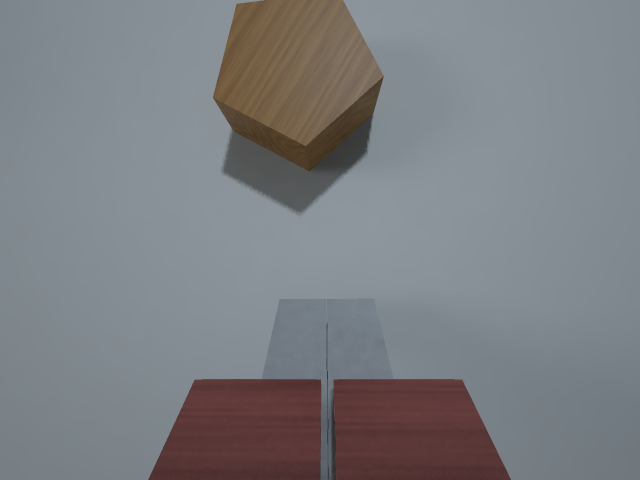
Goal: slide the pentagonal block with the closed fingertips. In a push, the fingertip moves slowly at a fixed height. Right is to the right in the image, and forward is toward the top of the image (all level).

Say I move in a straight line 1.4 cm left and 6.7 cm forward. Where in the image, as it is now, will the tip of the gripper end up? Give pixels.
(279, 93)

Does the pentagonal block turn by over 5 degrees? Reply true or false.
true
